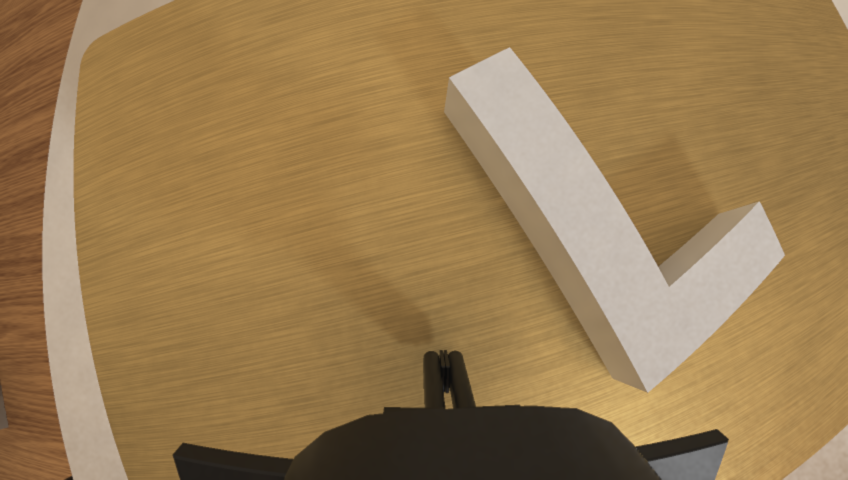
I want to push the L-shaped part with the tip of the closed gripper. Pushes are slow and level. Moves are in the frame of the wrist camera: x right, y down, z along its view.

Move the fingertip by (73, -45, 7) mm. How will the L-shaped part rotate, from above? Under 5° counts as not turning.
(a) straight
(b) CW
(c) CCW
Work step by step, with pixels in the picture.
The push goes from (442, 362) to (621, 239).
In the picture, it goes mostly right.
The center of mass is at (623, 239). Projected to the push's height, it's at (618, 240).
The push's line passes through the center of mass.
Pushing right, through the center of mass, slides it with almost no turn.
Answer: a

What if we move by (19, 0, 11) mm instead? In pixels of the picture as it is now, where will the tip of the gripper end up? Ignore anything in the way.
(490, 354)
